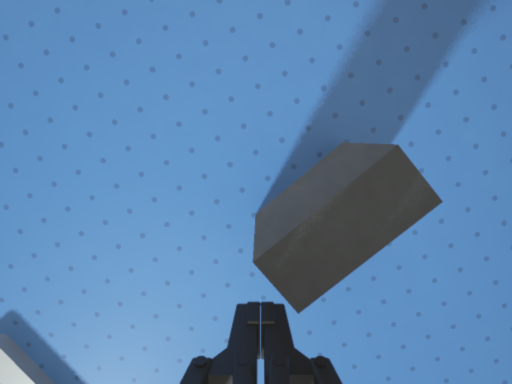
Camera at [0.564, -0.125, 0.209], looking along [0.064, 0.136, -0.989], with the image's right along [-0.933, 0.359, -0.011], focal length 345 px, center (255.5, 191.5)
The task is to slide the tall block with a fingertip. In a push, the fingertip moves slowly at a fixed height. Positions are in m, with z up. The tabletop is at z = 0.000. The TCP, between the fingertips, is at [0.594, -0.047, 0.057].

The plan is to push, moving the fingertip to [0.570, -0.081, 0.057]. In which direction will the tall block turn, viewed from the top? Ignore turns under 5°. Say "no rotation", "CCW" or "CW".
CW

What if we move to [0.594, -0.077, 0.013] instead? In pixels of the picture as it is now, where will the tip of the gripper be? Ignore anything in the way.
[242, 235]

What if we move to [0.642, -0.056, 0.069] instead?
[152, 350]

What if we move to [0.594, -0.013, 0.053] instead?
[285, 375]
